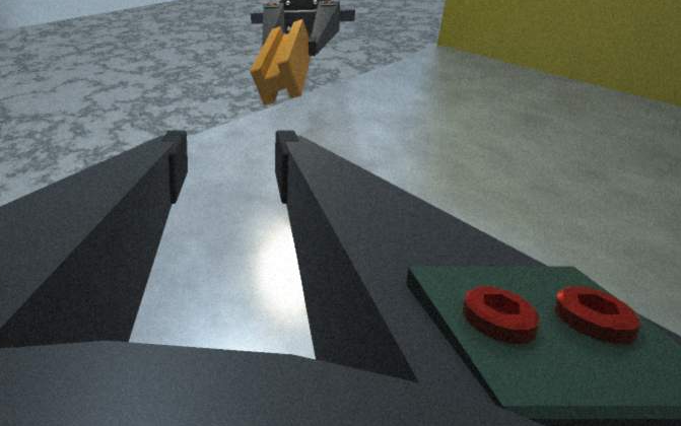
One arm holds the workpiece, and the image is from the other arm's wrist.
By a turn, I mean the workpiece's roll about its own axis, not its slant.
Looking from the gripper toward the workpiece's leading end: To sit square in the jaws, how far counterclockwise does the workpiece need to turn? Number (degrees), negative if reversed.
16.8
